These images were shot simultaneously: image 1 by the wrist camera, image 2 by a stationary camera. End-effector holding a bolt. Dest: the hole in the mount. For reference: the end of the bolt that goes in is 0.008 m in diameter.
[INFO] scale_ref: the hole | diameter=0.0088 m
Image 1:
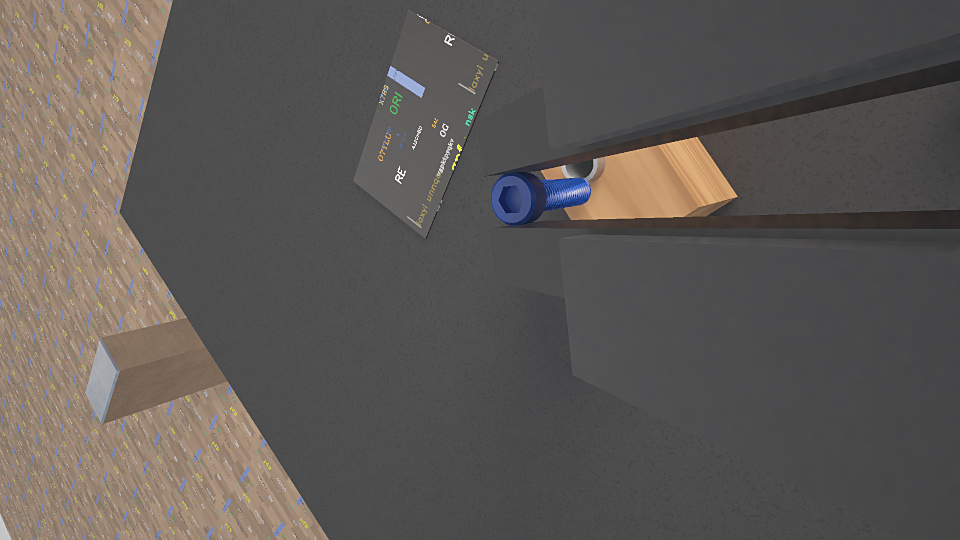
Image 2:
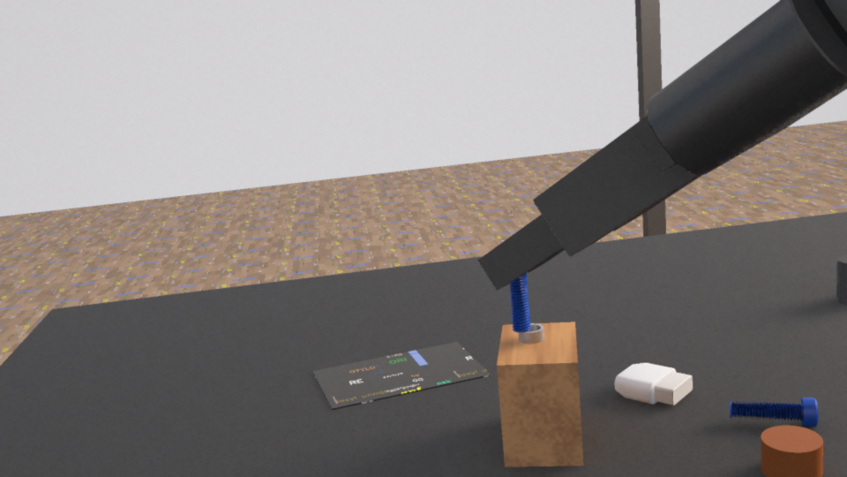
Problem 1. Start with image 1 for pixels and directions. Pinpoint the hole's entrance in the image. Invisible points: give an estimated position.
(579, 163)
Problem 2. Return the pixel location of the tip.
(578, 191)
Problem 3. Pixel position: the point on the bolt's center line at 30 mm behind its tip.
(523, 198)
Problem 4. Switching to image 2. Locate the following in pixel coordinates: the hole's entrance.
(530, 328)
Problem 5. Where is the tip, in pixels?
(521, 329)
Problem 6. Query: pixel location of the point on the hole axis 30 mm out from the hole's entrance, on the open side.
(526, 262)
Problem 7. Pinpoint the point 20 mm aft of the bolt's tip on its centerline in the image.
(518, 285)
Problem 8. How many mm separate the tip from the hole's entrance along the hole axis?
1.9 mm
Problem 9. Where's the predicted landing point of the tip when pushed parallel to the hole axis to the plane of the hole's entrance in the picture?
(521, 333)
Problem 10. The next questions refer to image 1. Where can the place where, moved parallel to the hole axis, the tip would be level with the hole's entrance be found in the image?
(581, 191)
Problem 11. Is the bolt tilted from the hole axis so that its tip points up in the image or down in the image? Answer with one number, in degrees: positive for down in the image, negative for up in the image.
0
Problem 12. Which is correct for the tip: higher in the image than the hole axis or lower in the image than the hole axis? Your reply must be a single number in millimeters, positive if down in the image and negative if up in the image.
7.7
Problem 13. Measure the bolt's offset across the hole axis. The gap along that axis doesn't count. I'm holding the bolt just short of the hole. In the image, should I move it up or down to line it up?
up
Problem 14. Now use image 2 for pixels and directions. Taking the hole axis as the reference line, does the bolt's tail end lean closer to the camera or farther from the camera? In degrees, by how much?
0°
